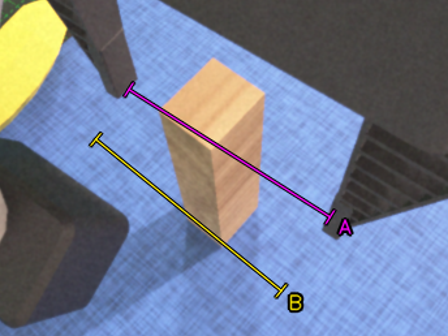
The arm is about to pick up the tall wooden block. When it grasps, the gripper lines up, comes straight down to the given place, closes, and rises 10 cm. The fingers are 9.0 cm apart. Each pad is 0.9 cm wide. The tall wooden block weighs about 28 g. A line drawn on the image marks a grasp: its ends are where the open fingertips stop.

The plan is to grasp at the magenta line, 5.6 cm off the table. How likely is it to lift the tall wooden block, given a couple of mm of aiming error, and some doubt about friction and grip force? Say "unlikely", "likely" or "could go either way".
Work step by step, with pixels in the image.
Open fingertips: (128, 89) and (330, 217)
Way in: clear.
The fingers overlap it by 3.5 cm from their tips.
Width at the pads: 2.1 cm
Once gripped, the pads press on it head-on.
Weight: about 28 g
Center of mass: (218, 168), 0.4 cm horizontally from the middle of where it's gripped
The pads can hold that.
Answer: likely
